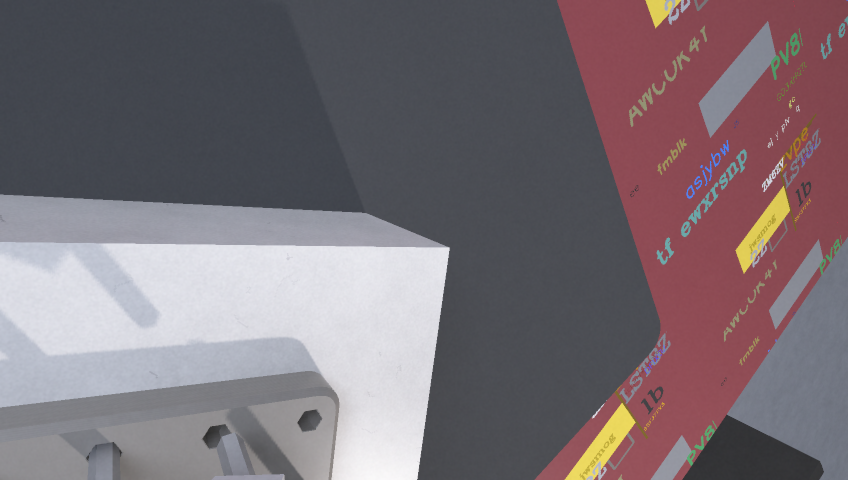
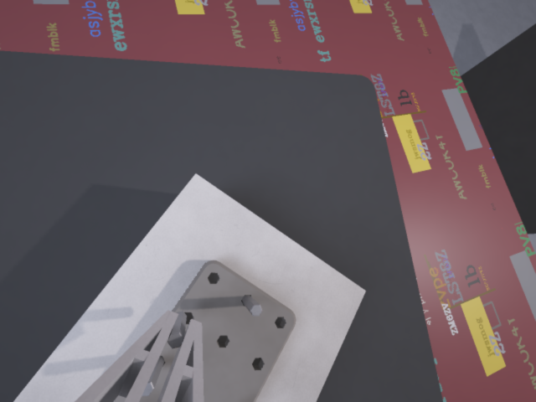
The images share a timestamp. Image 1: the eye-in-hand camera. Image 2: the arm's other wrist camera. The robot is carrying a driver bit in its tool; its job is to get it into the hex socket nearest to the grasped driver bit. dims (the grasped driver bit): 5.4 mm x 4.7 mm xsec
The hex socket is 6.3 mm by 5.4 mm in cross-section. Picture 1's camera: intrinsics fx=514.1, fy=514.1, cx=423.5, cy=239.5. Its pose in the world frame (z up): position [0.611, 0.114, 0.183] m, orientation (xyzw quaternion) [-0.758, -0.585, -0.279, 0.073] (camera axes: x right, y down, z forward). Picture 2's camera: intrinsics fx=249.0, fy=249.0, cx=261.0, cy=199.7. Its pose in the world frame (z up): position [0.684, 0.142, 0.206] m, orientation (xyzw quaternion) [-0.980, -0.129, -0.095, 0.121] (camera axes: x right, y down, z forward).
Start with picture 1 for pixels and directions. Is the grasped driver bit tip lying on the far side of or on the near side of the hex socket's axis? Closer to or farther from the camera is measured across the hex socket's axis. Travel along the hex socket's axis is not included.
Near side

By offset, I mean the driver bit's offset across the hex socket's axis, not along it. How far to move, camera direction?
3.1 mm away from the camera.

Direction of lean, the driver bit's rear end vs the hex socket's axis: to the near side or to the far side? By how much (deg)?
3° to the far side

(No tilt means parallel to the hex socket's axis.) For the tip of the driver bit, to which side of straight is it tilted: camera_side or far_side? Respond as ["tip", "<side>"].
["tip", "camera_side"]

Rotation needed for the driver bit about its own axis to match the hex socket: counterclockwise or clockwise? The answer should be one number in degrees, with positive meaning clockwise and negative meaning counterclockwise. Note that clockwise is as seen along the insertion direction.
11

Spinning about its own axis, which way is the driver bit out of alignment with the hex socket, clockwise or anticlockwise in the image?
It's out anticlockwise.
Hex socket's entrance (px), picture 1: (217, 436)
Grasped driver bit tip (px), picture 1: (229, 442)
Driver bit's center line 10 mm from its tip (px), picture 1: (238, 472)
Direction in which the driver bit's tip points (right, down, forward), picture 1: [-0.50, -0.26, 0.83]
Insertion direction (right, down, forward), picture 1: [-0.51, -0.22, 0.83]
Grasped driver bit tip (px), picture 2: (180, 316)
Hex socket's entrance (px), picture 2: (187, 318)
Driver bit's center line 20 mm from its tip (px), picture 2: (177, 331)
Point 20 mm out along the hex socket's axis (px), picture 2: (183, 330)
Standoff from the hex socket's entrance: 8.8 mm
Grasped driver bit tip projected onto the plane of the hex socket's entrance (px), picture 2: (182, 312)
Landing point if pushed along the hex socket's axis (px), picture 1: (222, 421)

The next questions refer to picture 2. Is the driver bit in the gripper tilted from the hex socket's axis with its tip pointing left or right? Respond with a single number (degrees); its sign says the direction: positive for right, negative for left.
-2
